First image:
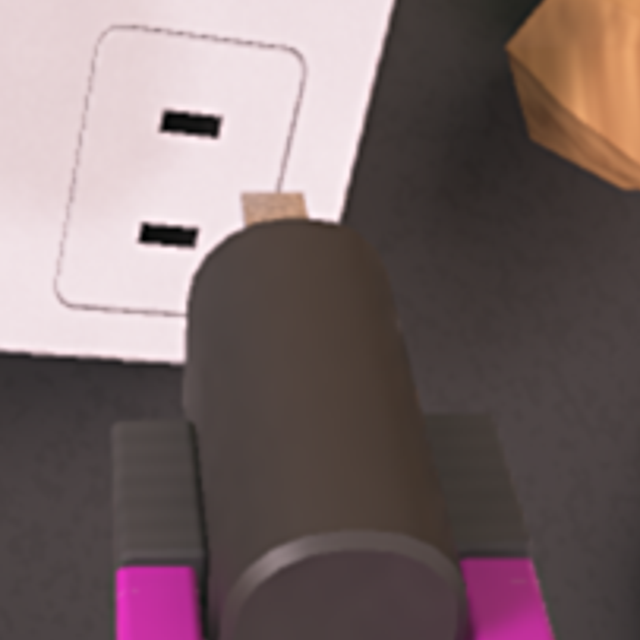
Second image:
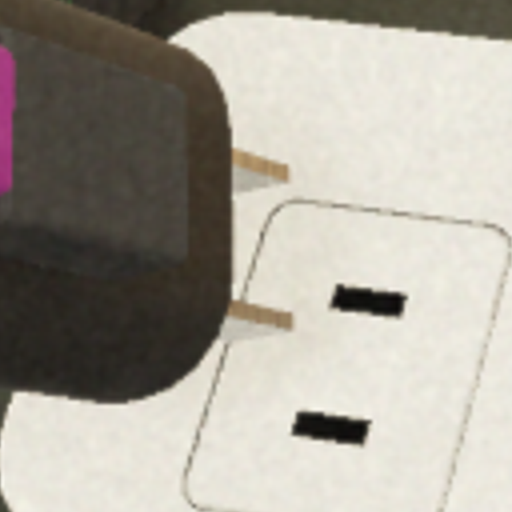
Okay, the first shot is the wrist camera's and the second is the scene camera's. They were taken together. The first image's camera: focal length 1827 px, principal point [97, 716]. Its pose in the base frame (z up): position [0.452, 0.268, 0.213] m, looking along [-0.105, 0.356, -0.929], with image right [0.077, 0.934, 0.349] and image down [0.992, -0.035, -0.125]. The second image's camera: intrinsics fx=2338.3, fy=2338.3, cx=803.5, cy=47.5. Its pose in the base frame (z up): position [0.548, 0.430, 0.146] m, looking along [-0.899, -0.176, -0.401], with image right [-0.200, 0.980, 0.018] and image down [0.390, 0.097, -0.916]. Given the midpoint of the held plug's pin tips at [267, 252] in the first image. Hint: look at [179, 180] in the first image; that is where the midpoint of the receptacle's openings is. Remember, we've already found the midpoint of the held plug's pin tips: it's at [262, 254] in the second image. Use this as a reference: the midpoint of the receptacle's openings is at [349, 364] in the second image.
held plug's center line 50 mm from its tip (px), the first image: [322, 576]
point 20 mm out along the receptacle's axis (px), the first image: [244, 236]
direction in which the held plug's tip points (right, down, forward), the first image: [-0.03, -0.72, 0.70]
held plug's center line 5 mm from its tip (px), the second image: [226, 245]
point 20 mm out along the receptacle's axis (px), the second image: [280, 281]
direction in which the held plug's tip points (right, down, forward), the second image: [0.39, 0.24, 0.89]
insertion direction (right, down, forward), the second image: [0.13, 0.47, 0.87]
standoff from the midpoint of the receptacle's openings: 26 mm
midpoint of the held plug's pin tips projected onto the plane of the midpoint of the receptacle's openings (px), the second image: [353, 362]
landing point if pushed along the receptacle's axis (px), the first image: [182, 179]
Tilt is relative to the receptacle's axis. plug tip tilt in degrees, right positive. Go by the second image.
16
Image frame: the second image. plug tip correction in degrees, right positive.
-16
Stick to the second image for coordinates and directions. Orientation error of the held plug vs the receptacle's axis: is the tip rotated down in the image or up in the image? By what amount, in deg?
up, 13 deg
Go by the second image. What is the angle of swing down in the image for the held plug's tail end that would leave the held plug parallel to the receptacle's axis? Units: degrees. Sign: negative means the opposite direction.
-13
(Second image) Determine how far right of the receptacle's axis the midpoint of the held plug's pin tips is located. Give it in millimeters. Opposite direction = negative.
0
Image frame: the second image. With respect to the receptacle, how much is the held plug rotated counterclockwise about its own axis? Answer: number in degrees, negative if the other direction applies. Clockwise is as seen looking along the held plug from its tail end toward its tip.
13
